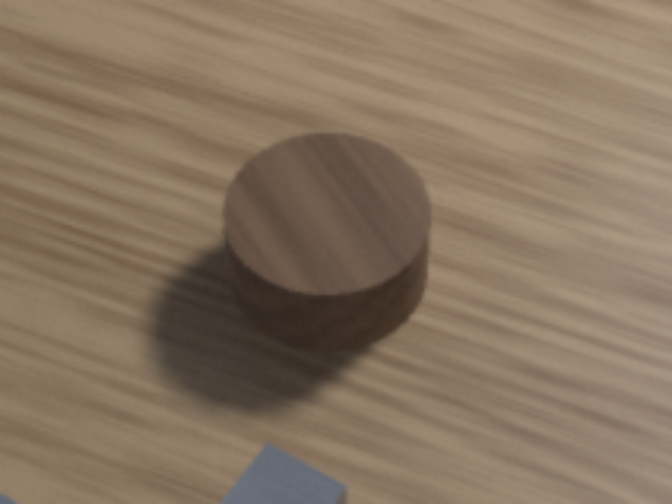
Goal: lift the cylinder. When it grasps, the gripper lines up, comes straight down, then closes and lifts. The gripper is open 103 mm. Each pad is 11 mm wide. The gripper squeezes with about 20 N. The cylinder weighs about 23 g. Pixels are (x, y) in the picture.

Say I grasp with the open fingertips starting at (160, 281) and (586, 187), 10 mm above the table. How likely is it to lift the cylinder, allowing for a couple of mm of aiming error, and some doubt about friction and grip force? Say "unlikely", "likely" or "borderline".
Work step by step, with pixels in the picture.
Way in: clear.
The fingers overlap it by 12 mm from their tips.
Width at the pads: 46 mm
Once gripped, the pads press on it head-on.
Weight: about 23 g
Center of mass: (327, 241), 1 mm horizontally from the middle of where it's gripped
The pads can hold that.
Answer: likely
